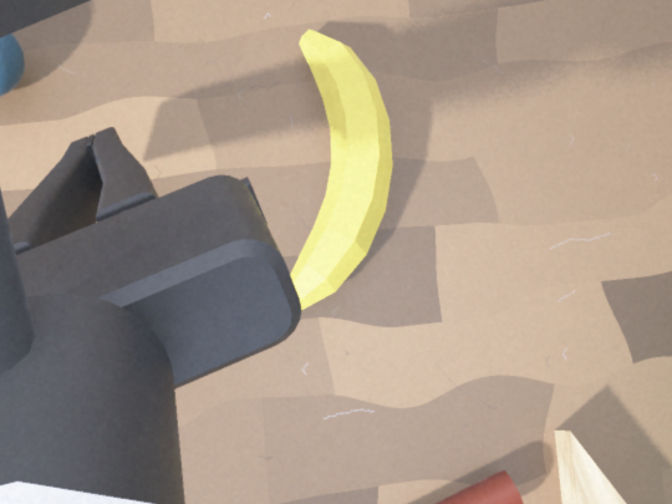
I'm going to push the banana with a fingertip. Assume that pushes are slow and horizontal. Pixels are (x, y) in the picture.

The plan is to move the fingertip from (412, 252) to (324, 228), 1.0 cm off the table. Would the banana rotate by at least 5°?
Yes
